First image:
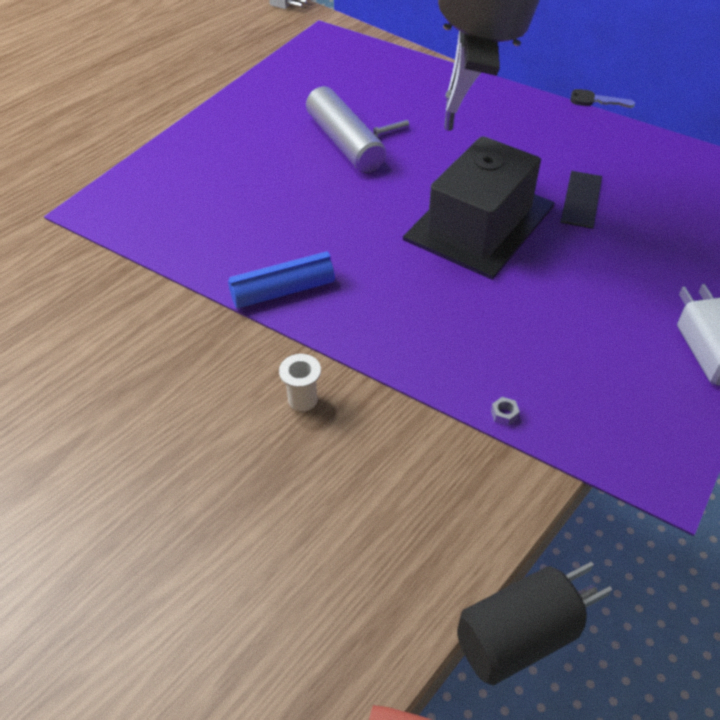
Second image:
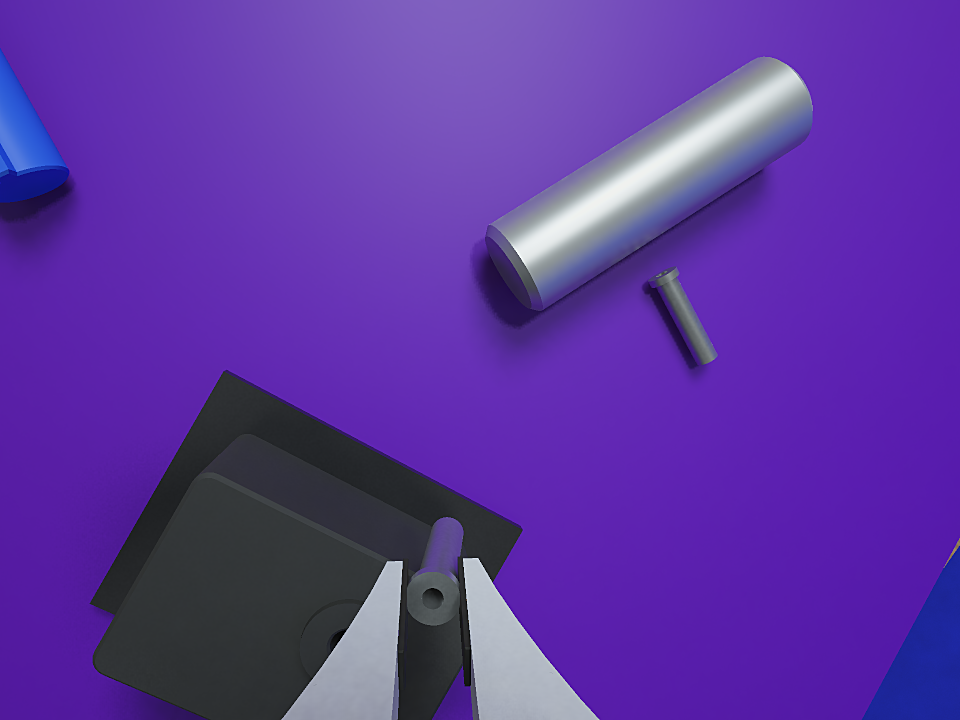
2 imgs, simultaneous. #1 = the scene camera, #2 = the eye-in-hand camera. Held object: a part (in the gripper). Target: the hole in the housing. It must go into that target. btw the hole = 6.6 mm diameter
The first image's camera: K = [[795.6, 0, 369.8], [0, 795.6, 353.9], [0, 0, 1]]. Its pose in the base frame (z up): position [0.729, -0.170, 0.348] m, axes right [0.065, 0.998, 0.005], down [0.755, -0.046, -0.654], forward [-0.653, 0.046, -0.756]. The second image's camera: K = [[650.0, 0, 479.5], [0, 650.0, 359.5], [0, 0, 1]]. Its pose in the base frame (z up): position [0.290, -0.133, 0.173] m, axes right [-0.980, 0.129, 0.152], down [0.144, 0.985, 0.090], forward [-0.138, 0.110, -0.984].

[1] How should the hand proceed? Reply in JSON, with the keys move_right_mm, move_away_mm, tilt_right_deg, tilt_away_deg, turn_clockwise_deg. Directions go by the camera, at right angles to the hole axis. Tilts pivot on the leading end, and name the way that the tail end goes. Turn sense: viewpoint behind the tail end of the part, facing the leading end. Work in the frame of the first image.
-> {"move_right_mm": 27.8, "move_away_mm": -17.7, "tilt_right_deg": -1, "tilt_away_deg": 10, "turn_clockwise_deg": 0}
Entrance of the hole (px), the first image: (488, 159)
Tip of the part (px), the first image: (449, 127)
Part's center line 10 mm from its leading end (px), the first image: (450, 115)
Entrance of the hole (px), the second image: (346, 646)
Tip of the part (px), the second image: (447, 532)
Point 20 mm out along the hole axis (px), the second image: (340, 707)
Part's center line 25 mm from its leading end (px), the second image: (434, 591)
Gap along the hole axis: 9.5 mm
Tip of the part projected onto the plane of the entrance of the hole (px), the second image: (442, 516)
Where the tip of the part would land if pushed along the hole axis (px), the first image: (447, 140)
